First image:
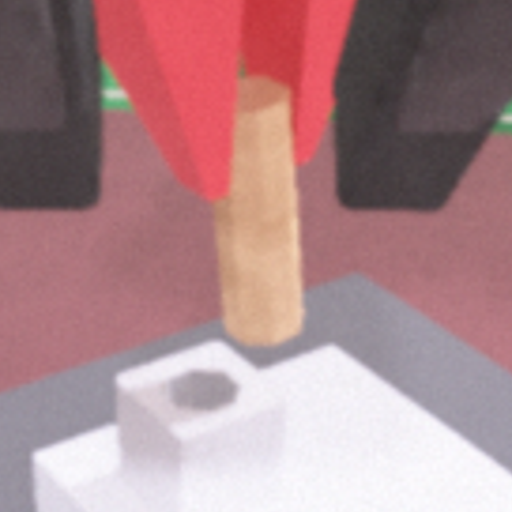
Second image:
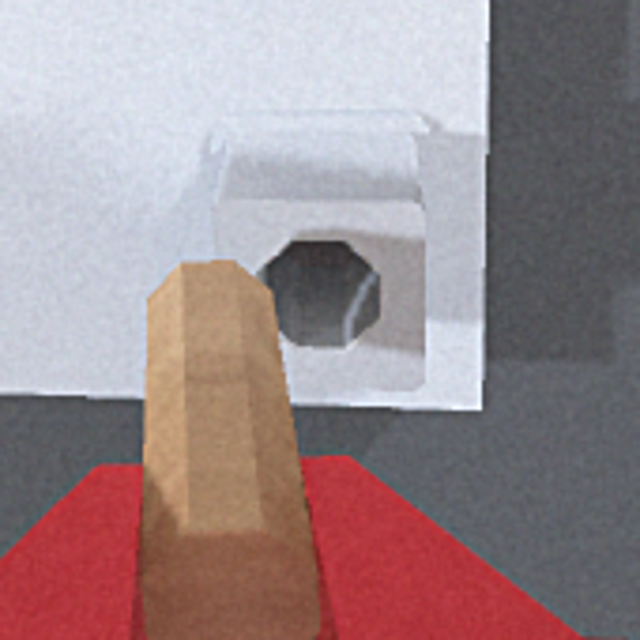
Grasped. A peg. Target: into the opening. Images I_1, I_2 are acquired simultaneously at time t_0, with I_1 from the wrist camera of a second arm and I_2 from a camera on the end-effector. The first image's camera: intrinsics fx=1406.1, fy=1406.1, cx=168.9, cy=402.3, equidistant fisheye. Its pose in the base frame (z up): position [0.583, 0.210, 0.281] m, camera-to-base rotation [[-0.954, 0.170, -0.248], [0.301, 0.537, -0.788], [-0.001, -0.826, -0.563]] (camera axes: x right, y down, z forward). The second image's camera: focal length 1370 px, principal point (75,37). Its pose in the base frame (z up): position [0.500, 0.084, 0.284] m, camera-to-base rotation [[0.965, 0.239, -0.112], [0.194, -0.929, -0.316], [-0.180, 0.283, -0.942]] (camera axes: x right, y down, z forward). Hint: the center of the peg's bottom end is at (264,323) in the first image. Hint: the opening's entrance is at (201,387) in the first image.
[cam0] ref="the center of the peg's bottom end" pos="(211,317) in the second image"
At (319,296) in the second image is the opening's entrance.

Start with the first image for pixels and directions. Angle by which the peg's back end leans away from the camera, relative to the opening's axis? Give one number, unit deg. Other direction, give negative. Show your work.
Tip at (264,323)
30 mm back along its center line: (252,171)
If it were straight, that would be at (270,166)
The difference has a component of 5.0 px nearer to the camera
At about 2.55 px/mm, that's 5.0 / 2.55 = 2.0 mm
Its back end leans asin(2.0 / 30) = 4° that way, so its tip points further from the camera
Answer: -4
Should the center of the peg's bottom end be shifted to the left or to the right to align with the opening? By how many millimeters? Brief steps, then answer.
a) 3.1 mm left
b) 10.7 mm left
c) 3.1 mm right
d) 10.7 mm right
Tip at (264,323), opening at (201,387)
Gap along the axis ≈ 11.4 mm
Pushed straight in, it lands at (262,377)
Its miss has a component of 60.3 px to the right
Scale that way ≈ 5.63 px/mm
Offset = 60.3 / 5.63 = 10.7 mm
Answer: b
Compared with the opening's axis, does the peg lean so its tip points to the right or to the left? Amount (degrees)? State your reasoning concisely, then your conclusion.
Tip at (264,323)
30 mm back along its center line: (252,171)
If it were straight, that would be at (270,166)
The difference has a component of 18.2 px to the left
At about 6.13 px/mm, that's 18.2 / 6.13 = 3.0 mm
Its back end leans asin(3.0 / 30) = 6° that way, so its tip points to the right
Answer: 6° right
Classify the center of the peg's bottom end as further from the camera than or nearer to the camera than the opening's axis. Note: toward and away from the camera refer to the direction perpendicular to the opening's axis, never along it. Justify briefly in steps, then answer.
The first image: tip at (264,323), opening at (201,387)
The second image: tip at (211,317), opening at (319,296)
Let g be the gap along the axis, d the offset away from the first image's camera, and s the offset to the right in the first image
s ≈ 10.7 mm
In the first image it looks 11.4 mm out along the axis: 0.83 g + 0.55 d - 0.01 s = 11.4
In the second image it looks -11.0 mm across the axis (right is positive): -0.55 d - 0.83 s = -11.0
Solving: g = 11.3 mm, d = 3.9 mm
Answer: further
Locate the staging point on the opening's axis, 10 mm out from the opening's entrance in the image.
(202,339)
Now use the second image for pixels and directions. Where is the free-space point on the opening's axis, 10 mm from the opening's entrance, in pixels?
(318,340)
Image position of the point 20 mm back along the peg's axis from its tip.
(218,423)
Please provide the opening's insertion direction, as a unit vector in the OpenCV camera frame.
[0.18, -0.28, 0.94]
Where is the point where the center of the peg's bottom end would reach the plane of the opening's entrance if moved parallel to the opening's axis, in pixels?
(219,268)
